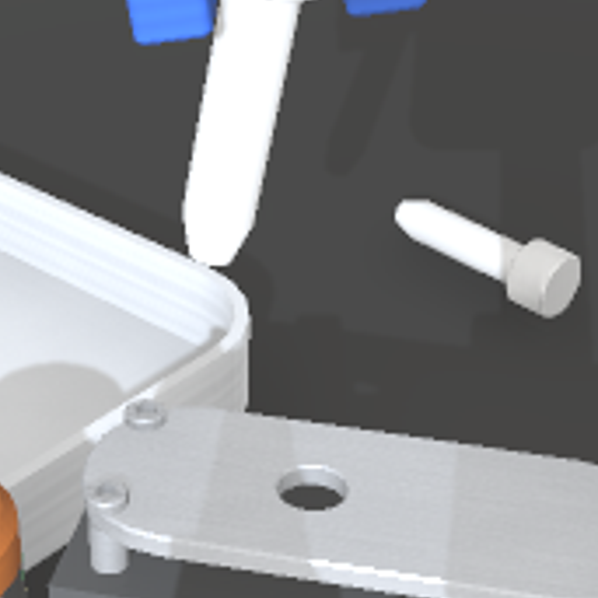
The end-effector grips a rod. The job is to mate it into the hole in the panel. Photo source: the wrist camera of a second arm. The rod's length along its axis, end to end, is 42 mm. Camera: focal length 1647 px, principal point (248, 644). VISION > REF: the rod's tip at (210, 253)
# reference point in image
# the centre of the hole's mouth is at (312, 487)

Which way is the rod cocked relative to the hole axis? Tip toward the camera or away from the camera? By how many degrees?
Away, 0.6°
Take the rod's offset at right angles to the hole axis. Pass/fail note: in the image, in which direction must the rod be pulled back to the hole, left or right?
Right
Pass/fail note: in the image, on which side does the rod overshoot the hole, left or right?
Left
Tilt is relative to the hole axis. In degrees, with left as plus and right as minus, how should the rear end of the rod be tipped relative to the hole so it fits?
+9.7°
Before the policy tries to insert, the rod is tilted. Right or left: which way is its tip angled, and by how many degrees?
Left, 9.7 degrees
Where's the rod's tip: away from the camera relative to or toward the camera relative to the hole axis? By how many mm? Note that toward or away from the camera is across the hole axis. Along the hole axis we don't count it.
Toward, 5 mm
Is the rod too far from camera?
No
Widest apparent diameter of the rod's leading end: 44 px
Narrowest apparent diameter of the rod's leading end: 22 px
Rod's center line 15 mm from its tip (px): (234, 134)
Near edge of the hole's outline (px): (312, 509)
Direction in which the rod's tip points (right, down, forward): [-0.19, 0.71, 0.68]
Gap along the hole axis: 37 mm
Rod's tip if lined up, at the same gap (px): (326, 237)
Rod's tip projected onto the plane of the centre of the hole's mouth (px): (209, 506)
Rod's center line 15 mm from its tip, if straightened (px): (211, 130)
